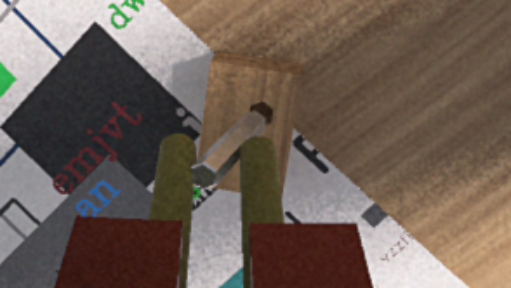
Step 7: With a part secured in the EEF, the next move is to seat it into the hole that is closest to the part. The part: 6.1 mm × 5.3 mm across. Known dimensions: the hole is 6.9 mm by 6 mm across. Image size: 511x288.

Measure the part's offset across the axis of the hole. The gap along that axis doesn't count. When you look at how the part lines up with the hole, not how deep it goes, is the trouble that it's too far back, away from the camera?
No
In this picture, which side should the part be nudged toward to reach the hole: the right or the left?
It should be nudged toward the right.
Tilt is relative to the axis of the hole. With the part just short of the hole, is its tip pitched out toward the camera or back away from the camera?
Out toward the camera
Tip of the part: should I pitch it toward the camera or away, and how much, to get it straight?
Away, 5°
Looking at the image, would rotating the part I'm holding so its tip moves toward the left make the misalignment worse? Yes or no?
No
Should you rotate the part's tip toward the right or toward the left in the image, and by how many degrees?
Toward the left, 11°
